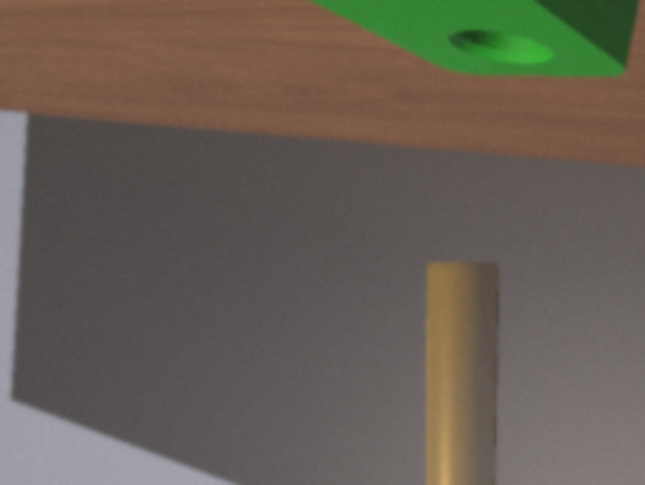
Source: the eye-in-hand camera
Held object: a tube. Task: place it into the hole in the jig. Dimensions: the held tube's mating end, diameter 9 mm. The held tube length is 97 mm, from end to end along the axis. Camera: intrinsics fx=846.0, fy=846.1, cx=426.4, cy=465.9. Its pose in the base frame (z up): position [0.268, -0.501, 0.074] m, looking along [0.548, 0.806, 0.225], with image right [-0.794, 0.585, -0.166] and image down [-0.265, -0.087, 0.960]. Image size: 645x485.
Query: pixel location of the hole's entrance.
(500, 47)
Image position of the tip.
(462, 262)
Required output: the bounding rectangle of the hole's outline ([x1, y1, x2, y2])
[456, 33, 544, 61]
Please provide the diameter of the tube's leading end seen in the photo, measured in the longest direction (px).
65 px
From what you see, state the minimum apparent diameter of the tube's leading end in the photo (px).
1 px
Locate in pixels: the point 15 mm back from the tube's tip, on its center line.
(461, 383)
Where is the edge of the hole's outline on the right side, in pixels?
(544, 55)
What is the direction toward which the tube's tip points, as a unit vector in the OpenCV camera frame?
[0.00, -0.97, -0.24]
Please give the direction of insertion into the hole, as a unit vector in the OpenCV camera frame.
[0.17, -0.96, -0.22]
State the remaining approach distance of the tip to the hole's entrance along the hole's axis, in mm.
24.7 mm
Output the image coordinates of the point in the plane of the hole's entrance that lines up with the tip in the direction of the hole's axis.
(500, 47)
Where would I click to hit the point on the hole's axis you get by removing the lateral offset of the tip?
(463, 262)
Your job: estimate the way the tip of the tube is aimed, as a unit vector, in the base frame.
[0.13, -0.11, -0.99]
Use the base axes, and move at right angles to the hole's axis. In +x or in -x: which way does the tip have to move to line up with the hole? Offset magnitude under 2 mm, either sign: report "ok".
ok
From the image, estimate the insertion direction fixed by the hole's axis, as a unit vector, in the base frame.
[0.00, 0.00, -1.00]
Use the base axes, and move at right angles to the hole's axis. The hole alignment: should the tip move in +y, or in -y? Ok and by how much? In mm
0.0 mm
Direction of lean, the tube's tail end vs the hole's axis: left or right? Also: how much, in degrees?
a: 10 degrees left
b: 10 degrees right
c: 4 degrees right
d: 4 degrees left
b
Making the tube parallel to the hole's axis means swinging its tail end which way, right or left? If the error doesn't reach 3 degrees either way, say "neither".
left
